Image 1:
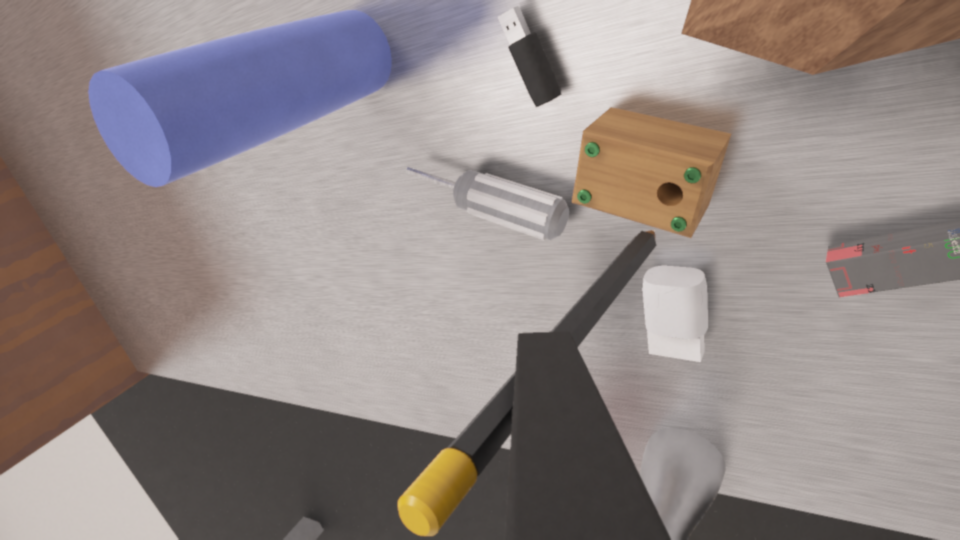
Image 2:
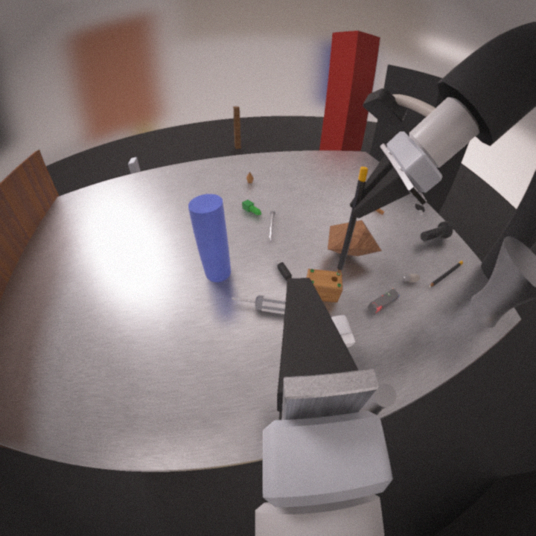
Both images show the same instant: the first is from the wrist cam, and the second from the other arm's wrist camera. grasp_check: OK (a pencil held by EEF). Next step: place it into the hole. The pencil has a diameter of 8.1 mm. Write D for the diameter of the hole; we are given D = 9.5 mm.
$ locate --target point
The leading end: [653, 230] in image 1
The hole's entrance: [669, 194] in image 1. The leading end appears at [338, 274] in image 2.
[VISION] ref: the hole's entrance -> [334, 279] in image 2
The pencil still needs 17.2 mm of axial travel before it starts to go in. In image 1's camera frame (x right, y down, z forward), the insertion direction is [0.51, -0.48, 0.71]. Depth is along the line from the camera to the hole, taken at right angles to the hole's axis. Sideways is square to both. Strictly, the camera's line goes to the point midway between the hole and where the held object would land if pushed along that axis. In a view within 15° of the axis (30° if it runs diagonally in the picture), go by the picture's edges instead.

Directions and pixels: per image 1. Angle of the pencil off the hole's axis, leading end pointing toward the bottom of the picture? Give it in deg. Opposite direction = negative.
7

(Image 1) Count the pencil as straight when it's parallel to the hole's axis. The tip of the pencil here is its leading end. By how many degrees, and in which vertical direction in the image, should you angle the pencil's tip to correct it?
7° up

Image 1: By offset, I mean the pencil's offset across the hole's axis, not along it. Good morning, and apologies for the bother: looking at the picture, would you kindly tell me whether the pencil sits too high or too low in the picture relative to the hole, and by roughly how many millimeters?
Too low, by 6.6 mm
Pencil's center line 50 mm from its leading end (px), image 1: [605, 289]
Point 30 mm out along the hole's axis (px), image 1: [645, 230]
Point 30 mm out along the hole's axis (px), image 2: [339, 264]
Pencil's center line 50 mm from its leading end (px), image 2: [347, 243]
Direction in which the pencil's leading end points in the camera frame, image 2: [-0.02, 0.75, 0.66]
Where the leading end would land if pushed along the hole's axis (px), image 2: [335, 282]
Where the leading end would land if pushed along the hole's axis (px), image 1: [667, 210]

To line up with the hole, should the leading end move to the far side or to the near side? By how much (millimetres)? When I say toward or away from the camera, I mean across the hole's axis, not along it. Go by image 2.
Far side, 6.0 mm

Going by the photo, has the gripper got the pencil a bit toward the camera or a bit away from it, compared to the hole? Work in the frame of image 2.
A bit toward the camera, 6.0 mm.

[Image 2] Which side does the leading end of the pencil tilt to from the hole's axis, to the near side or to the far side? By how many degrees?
Near side, 6°

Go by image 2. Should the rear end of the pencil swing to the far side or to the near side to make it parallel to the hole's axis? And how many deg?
Near side, 6°
